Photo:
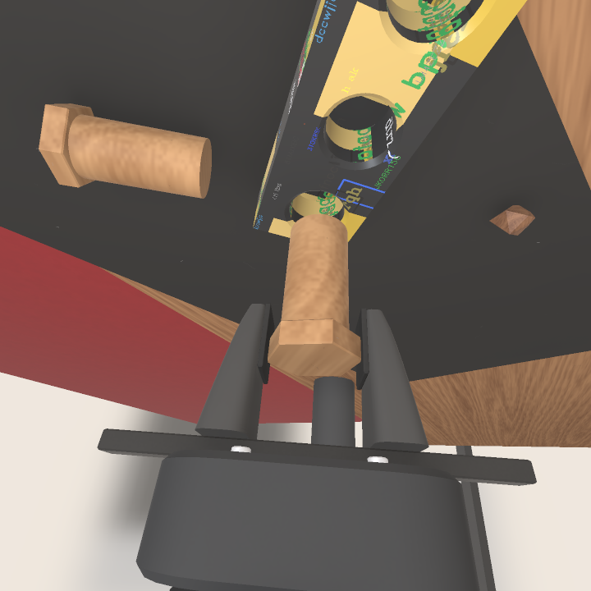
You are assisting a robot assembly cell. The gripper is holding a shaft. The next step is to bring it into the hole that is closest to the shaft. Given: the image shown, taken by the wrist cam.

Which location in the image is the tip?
[318, 235]
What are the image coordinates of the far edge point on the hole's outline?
[315, 233]
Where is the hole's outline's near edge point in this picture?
[317, 194]
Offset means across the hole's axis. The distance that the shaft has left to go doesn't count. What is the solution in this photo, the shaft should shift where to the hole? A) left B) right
A
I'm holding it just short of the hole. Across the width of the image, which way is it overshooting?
To the right.
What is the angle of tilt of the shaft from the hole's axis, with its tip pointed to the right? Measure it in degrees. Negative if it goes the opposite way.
0
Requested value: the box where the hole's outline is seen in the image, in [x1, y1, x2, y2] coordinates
[288, 194, 344, 233]
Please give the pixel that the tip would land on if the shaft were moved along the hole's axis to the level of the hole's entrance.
[319, 215]
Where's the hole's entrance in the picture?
[316, 215]
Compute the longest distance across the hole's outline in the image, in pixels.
55 px
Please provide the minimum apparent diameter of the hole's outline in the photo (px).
39 px
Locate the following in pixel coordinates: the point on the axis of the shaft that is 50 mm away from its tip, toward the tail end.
[314, 338]
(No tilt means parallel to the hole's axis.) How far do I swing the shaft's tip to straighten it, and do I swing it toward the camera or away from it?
3°, toward the camera
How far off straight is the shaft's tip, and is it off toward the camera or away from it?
3°, away from the camera
